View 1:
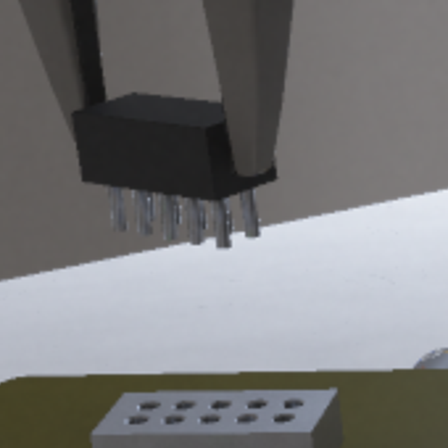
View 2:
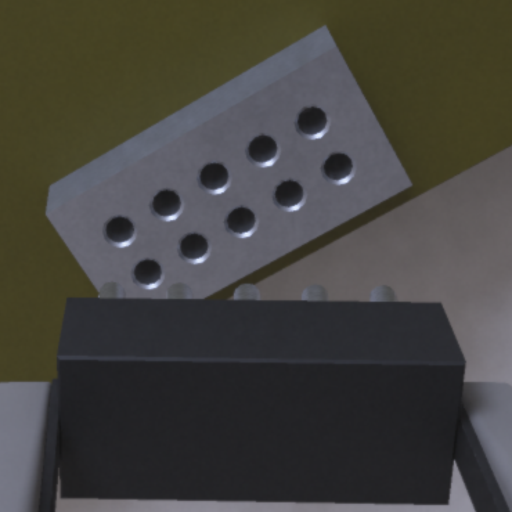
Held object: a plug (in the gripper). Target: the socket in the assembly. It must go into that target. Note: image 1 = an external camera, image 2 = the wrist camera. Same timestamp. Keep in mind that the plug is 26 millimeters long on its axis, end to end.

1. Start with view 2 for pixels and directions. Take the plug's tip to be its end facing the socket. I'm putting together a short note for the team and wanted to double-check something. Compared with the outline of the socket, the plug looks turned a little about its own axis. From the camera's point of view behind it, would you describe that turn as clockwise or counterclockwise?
Clockwise
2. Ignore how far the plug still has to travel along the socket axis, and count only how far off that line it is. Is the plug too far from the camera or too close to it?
Too far from the camera, by 1 mm.
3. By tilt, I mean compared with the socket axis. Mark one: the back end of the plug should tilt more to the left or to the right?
right
